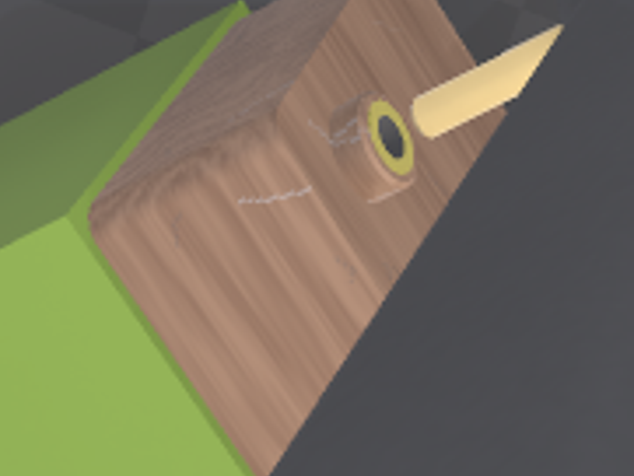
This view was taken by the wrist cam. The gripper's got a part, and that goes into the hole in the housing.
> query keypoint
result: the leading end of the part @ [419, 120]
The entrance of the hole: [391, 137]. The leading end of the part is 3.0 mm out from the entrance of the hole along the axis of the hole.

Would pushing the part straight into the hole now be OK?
Yes. It's lined up and straight, so slide it straight in.

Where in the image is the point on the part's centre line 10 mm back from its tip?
[511, 74]

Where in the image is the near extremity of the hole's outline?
[381, 142]

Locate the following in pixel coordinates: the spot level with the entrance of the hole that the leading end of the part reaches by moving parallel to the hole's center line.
[392, 134]

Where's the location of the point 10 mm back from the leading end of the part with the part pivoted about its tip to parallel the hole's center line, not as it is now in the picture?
[511, 74]
